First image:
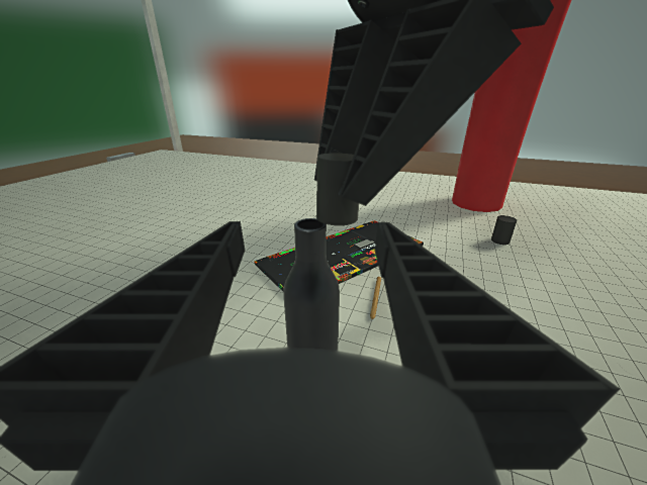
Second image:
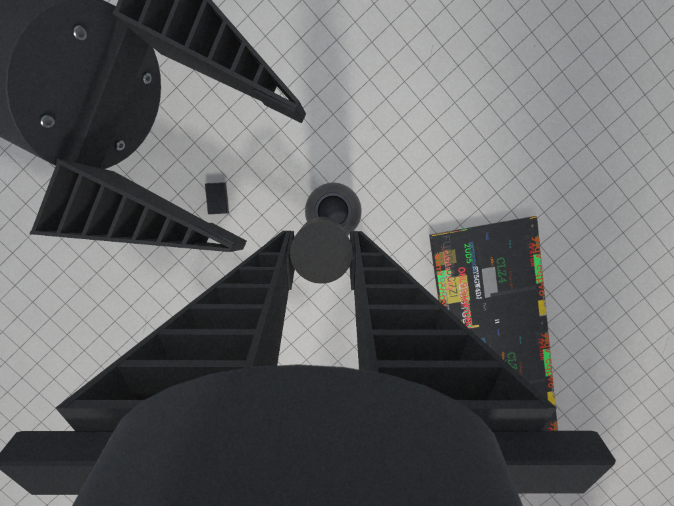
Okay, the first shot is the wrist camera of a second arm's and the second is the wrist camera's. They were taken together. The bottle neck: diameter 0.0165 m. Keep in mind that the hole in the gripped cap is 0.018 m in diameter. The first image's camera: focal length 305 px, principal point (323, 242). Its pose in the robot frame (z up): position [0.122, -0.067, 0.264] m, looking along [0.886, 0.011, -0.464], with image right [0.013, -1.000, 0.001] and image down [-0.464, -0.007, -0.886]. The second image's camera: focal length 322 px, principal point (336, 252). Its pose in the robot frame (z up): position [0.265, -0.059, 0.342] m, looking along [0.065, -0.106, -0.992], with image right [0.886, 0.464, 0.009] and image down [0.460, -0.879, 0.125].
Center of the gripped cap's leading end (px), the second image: (322, 241)
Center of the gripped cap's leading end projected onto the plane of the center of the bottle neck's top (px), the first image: (336, 222)
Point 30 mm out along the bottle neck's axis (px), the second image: (332, 210)
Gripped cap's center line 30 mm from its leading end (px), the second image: (321, 253)

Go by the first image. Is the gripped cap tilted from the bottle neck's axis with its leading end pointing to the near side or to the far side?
Near side

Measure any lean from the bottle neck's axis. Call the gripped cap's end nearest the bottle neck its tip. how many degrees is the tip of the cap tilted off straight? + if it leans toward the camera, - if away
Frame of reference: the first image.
+3°

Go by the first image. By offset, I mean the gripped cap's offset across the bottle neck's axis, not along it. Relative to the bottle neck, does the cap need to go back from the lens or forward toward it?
Forward toward the lens, 1.7 mm.

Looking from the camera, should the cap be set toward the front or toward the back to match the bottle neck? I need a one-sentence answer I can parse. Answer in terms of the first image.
It should be set toward the front.
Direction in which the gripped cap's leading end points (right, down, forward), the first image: [-0.03, 0.91, 0.42]
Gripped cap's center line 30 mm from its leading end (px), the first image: (340, 158)
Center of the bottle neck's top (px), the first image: (310, 224)
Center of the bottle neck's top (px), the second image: (333, 211)
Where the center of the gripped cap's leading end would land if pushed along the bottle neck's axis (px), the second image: (322, 240)
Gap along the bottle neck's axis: 2.6 mm
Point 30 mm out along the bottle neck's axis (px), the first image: (308, 165)
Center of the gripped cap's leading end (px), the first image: (336, 218)

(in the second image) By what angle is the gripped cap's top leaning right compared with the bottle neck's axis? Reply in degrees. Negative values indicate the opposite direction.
+2

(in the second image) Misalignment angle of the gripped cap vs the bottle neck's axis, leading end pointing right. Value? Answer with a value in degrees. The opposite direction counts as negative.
-2
